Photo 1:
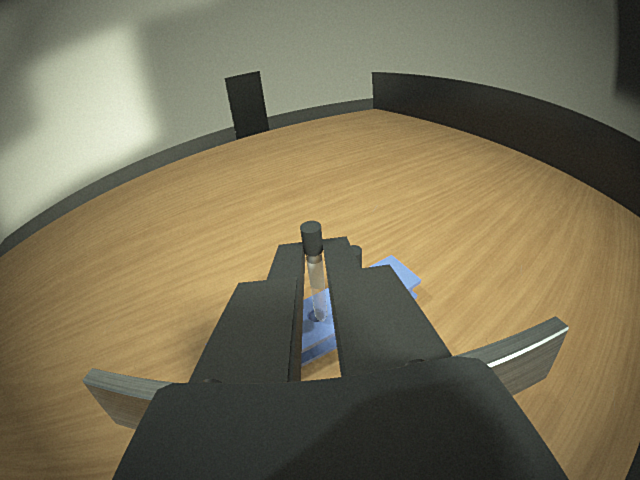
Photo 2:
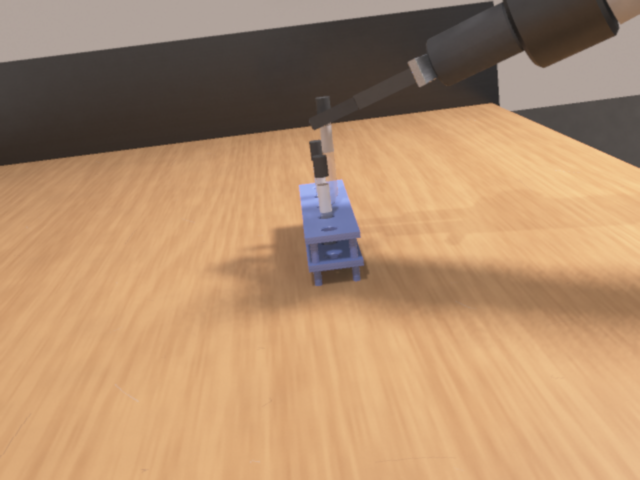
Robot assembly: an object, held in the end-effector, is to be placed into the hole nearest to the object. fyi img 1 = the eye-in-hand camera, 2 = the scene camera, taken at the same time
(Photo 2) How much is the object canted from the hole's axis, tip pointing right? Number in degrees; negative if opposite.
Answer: -1

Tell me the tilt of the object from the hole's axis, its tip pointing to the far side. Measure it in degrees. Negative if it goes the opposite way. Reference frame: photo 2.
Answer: -1
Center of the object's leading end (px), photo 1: (322, 320)
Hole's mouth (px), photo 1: (316, 314)
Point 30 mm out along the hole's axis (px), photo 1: (311, 288)
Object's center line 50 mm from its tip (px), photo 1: (315, 271)
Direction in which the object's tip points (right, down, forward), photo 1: [0.07, 0.80, 0.60]
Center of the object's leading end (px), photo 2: (333, 203)
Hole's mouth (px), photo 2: (324, 205)
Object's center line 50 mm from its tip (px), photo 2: (326, 138)
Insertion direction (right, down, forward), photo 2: [0.12, 0.96, 0.27]
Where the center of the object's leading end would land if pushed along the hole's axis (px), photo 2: (333, 204)
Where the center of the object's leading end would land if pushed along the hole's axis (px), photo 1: (322, 321)

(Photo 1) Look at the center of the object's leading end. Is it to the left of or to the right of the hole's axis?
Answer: Right

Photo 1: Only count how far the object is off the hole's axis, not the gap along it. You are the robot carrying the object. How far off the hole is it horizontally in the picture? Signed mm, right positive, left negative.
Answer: +3.2 mm
